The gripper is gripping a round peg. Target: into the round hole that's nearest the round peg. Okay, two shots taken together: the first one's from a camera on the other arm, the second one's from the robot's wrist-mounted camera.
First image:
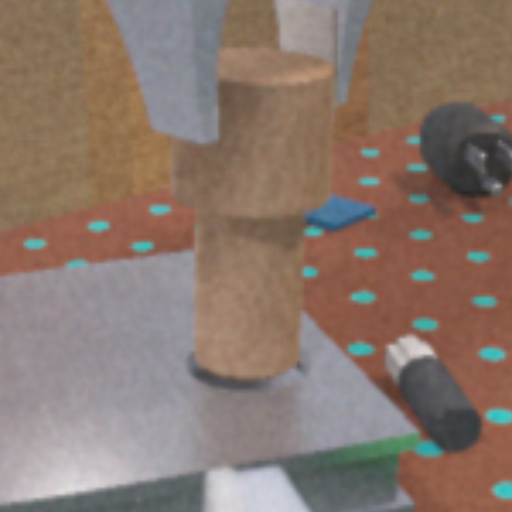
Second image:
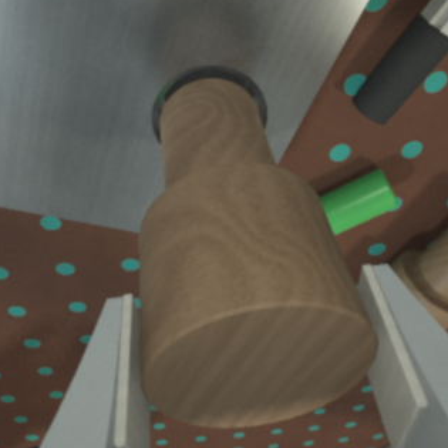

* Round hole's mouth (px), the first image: [248, 362]
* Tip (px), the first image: [246, 360]
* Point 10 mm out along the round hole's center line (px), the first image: [248, 323]
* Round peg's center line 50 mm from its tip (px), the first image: [251, 154]
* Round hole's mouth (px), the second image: [210, 119]
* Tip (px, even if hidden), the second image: [208, 120]
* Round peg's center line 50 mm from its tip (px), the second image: [240, 271]
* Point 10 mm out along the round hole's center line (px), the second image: [213, 142]
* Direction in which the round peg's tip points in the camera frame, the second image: [-0.14, -0.69, 0.71]
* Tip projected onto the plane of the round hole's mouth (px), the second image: [208, 119]
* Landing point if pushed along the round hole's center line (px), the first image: [246, 362]
